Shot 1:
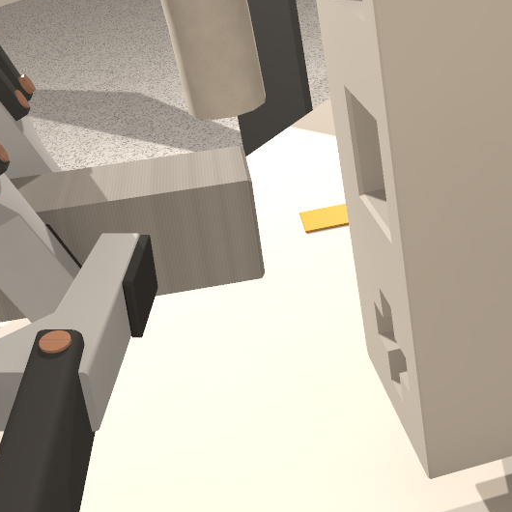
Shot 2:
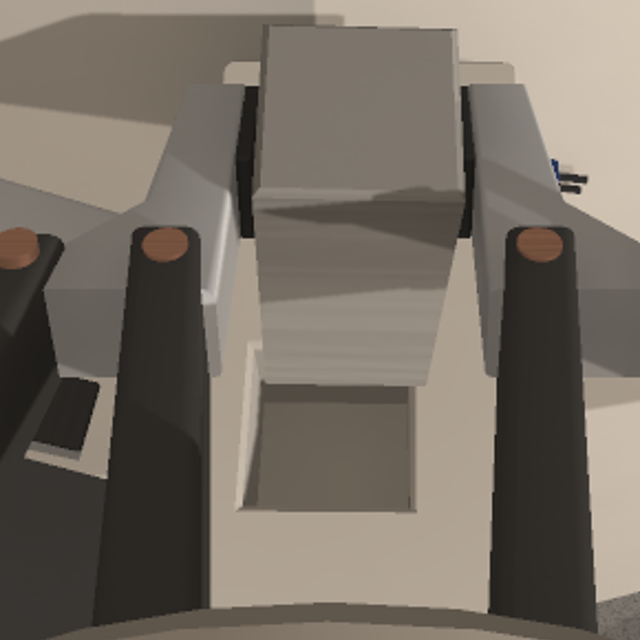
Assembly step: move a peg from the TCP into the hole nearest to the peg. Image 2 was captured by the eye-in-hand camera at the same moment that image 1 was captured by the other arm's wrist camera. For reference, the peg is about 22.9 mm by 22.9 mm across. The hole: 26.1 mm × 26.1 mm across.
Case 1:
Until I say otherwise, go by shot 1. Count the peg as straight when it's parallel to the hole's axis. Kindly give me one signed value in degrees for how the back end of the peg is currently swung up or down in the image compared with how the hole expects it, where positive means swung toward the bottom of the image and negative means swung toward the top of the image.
-3°
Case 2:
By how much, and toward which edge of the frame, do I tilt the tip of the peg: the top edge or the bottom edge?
3° toward the top edge
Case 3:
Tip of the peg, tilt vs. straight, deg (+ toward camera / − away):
2°
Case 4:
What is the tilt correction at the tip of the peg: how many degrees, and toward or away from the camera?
2° away from the camera
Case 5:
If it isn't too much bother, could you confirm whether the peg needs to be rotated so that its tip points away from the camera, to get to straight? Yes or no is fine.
Yes
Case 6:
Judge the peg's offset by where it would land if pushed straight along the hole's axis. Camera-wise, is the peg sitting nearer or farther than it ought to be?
farther
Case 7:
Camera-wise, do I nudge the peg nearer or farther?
nearer
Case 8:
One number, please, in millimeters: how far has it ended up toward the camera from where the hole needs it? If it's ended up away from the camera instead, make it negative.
-5.8 mm
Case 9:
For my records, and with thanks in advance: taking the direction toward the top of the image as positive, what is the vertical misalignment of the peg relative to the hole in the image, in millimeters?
-5.0 mm
